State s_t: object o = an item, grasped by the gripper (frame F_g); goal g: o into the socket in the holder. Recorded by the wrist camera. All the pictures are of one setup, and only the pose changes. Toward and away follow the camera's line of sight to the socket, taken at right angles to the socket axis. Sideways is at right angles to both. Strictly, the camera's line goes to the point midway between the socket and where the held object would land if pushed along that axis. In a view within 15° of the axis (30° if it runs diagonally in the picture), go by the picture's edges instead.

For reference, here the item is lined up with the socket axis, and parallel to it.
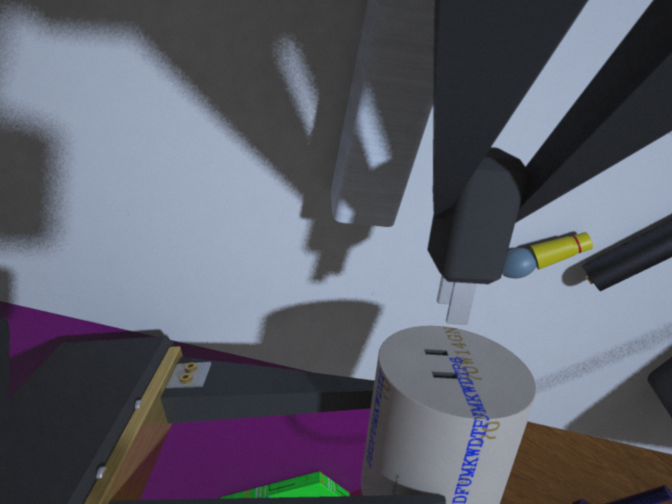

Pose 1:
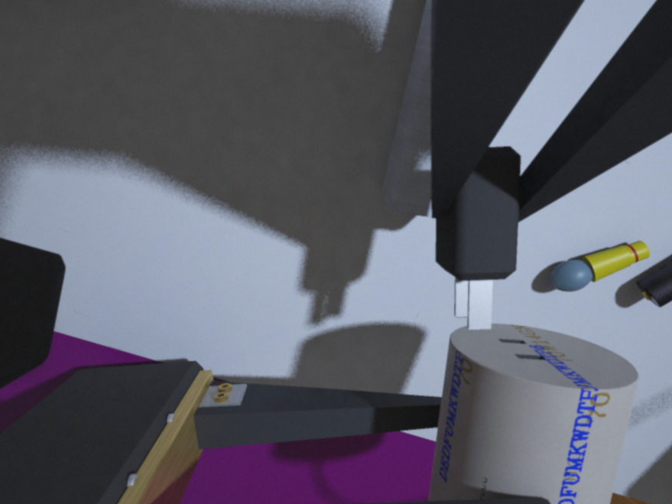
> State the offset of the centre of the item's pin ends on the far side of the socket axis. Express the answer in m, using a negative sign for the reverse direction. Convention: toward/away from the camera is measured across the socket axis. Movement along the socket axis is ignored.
-0.0068
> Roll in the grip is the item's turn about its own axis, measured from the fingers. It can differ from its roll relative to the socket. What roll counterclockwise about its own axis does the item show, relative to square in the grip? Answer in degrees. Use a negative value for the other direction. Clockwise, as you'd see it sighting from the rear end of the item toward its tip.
-0.1

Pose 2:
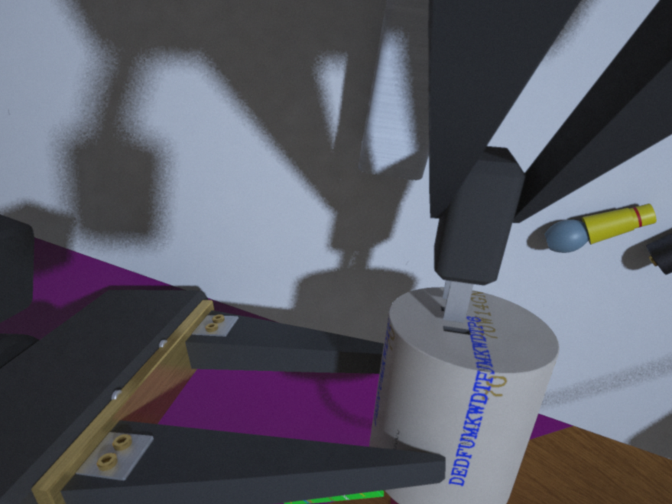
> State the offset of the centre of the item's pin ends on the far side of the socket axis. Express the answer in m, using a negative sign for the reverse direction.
0.0033
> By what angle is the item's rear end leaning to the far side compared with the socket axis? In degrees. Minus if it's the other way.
-3.9
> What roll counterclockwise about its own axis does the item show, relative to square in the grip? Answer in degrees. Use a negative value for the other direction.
-11.3

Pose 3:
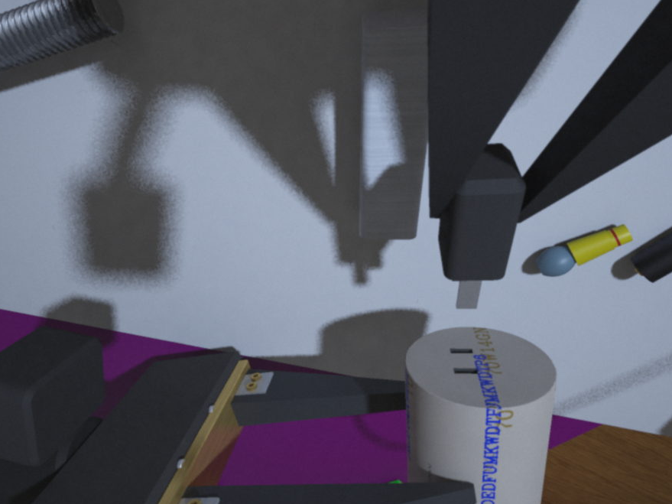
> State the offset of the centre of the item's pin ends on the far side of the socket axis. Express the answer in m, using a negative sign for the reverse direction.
-0.0015
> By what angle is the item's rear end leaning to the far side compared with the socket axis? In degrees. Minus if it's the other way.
-20.1
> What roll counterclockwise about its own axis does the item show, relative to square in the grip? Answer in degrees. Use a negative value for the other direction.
-3.2

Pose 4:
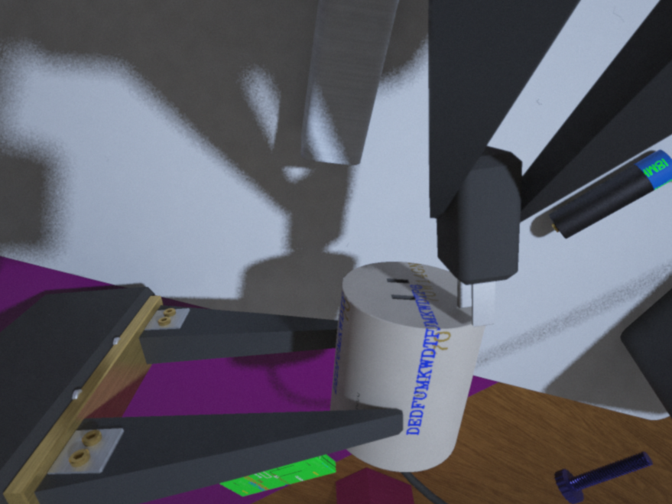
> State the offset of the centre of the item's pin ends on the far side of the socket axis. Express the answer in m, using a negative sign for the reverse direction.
-0.0116
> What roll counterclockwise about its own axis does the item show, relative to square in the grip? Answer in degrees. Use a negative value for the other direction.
3.6

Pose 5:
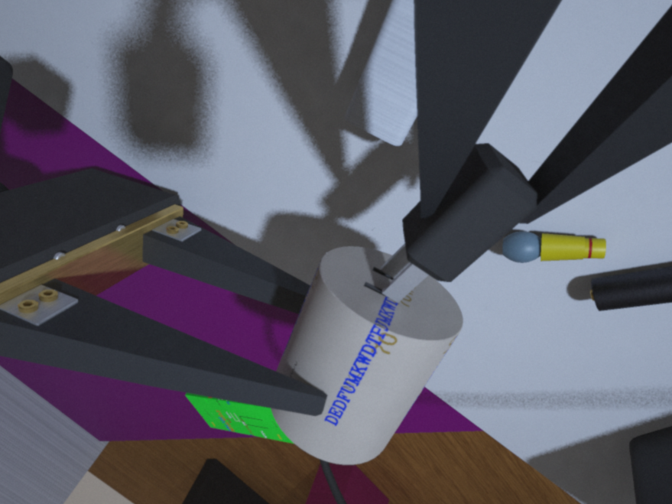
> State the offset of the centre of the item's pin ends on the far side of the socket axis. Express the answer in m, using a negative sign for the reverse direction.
-0.0031
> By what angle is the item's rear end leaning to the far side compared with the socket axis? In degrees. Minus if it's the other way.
-0.3
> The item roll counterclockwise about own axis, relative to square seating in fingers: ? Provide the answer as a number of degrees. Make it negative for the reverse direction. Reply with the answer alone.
-3.6

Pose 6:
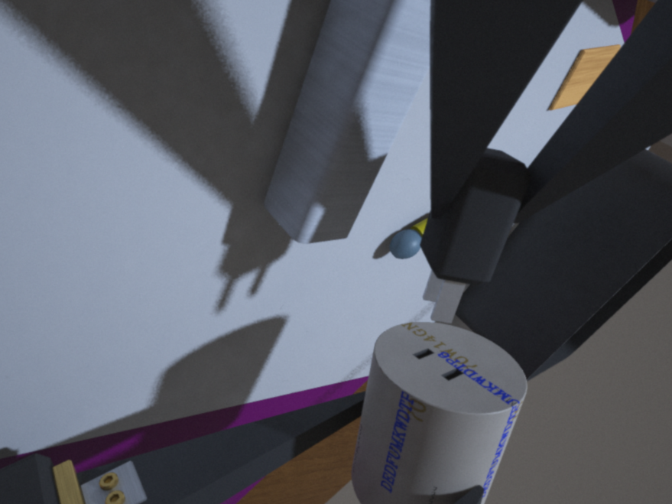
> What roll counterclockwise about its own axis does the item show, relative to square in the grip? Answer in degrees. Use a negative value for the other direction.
-0.1
